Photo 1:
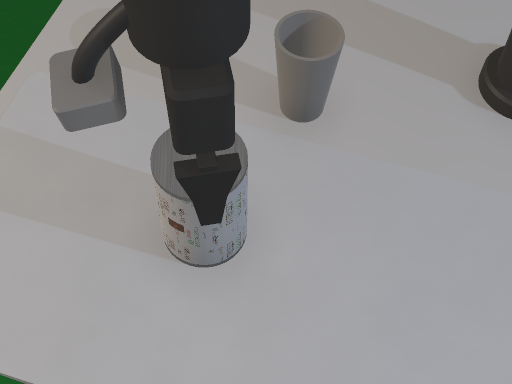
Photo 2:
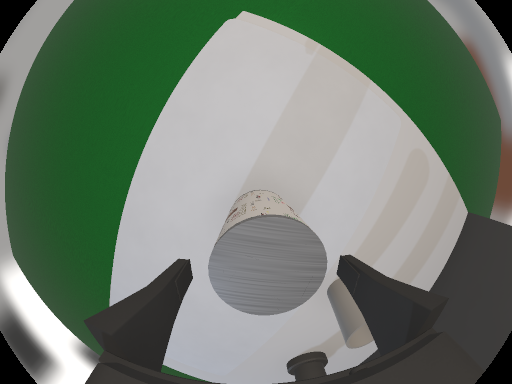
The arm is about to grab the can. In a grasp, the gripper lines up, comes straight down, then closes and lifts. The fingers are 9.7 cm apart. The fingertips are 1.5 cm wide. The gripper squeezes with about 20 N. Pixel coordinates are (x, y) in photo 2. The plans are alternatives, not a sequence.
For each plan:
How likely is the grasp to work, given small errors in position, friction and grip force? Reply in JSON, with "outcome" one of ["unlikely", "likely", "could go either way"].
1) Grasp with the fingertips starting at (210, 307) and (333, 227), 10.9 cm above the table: {"outcome": "could go either way"}
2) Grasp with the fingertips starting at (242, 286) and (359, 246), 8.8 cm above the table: {"outcome": "unlikely"}
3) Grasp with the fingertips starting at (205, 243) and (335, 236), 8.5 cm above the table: {"outcome": "likely"}
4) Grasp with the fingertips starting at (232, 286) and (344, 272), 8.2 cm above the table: {"outcome": "unlikely"}
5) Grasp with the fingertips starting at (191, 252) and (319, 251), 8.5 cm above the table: {"outcome": "likely"}
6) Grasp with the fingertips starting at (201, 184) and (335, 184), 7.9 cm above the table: {"outcome": "unlikely"}
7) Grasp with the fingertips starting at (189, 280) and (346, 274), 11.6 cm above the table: {"outcome": "unlikely"}
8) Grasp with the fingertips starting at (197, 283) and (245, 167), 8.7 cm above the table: {"outcome": "unlikely"}
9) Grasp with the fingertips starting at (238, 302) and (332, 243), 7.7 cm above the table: {"outcome": "unlikely"}
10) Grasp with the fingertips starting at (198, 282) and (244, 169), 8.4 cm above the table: {"outcome": "unlikely"}
